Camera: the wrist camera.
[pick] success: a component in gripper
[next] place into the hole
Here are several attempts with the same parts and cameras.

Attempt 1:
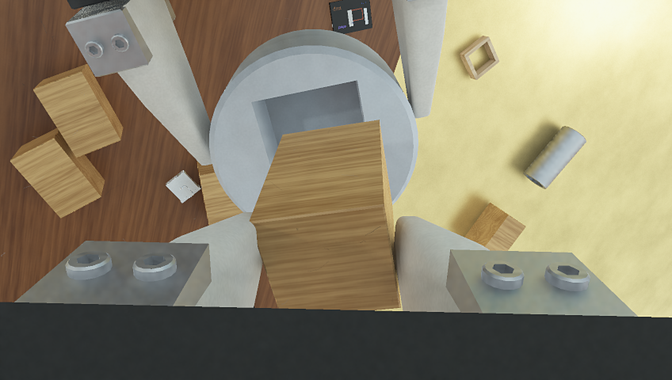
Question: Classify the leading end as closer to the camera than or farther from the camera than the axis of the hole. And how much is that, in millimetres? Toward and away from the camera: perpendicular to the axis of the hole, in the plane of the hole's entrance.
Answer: closer, 0.7 mm
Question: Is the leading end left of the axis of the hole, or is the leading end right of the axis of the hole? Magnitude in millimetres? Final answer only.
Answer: right, 7.6 mm
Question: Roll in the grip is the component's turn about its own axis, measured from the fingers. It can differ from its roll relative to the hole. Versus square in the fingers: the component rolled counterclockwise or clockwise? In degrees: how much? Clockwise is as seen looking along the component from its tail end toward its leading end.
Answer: counterclockwise, 12°
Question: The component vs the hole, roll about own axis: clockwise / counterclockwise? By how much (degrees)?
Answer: clockwise, 1°
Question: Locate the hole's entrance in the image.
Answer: [315, 140]
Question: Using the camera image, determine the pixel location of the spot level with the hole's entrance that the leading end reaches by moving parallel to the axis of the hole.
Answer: [336, 137]
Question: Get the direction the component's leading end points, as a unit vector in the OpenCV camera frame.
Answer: [0.06, -0.50, 0.86]
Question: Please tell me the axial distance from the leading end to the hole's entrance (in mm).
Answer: 26.2 mm

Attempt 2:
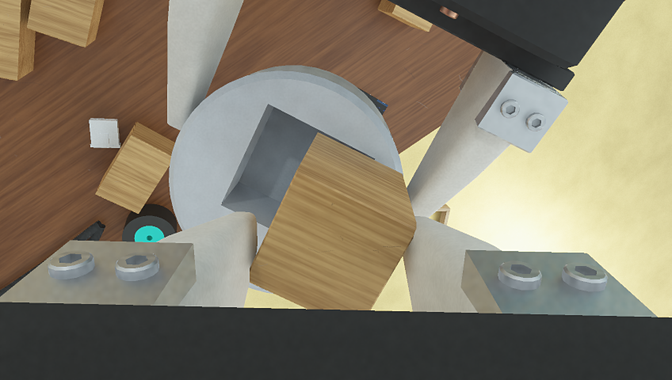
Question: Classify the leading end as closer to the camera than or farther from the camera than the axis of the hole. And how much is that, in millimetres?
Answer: farther, 0.1 mm
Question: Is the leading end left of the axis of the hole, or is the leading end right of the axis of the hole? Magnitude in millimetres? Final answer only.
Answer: right, 14.4 mm
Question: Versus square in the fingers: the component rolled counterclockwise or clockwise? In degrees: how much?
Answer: clockwise, 24°
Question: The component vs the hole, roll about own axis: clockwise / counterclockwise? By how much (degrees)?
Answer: counterclockwise, 1°
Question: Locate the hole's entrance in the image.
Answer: [296, 182]
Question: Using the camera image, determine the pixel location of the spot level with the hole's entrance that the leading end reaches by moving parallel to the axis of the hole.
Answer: [339, 191]
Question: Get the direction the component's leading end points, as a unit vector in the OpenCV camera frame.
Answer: [0.06, -0.29, 0.95]
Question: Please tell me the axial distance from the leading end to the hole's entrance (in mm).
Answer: 1.1 mm

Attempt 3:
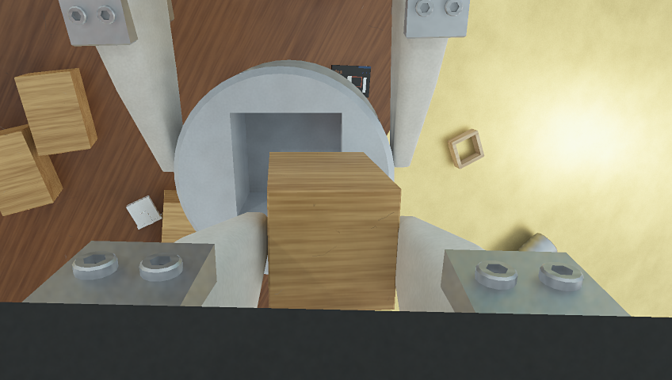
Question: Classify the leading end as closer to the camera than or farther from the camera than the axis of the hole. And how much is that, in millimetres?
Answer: farther, 3.7 mm
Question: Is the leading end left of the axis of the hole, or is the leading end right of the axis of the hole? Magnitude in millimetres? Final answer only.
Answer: right, 11.5 mm
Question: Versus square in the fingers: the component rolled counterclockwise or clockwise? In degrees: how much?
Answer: 0°
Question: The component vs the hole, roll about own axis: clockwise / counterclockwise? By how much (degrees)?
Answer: clockwise, 1°
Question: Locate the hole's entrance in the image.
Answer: [287, 166]
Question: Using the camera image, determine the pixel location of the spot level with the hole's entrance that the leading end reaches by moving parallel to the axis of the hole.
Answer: [317, 183]
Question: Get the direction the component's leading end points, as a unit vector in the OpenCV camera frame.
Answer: [-0.12, -0.25, 0.96]
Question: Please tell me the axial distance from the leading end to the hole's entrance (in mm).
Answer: 13.6 mm

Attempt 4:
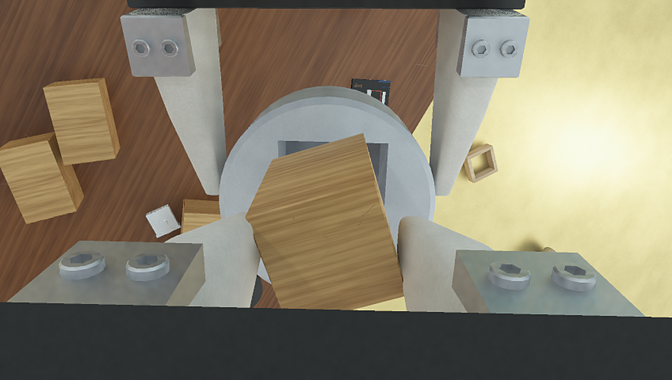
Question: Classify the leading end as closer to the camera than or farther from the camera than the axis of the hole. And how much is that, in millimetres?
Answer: closer, 6.4 mm
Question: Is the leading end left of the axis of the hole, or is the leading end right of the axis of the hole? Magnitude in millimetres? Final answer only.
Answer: left, 0.3 mm
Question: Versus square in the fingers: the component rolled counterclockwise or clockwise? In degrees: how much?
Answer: counterclockwise, 18°
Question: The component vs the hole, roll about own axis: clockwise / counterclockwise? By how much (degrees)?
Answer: counterclockwise, 18°
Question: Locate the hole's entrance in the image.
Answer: [331, 194]
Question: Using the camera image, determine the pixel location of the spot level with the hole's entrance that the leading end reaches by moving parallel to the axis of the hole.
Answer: [331, 176]
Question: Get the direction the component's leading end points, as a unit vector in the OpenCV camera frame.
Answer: [0.00, -0.33, 0.94]
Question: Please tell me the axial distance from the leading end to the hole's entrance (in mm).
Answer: 13.1 mm

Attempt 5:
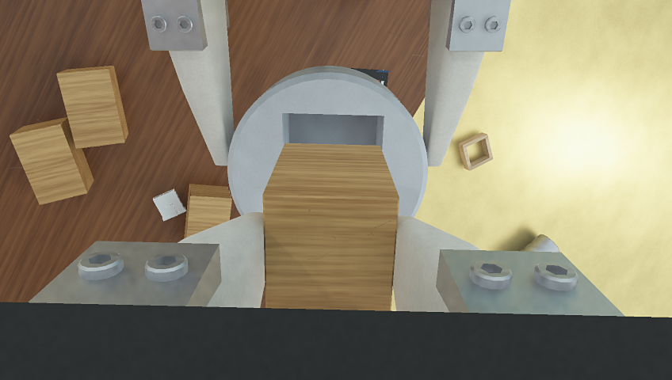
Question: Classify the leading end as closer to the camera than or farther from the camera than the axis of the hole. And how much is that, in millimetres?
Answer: 0.0 mm
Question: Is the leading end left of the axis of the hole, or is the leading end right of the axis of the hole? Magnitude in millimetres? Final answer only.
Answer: 0.0 mm
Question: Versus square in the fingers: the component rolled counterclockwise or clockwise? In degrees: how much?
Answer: 0°
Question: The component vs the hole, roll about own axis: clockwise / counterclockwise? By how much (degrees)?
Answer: 0°
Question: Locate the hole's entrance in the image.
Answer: [332, 163]
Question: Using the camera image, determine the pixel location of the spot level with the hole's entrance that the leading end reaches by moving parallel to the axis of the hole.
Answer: [332, 163]
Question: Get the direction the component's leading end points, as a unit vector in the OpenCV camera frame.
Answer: [0.00, -0.33, 0.94]
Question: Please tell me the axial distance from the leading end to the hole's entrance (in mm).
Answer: 29.6 mm
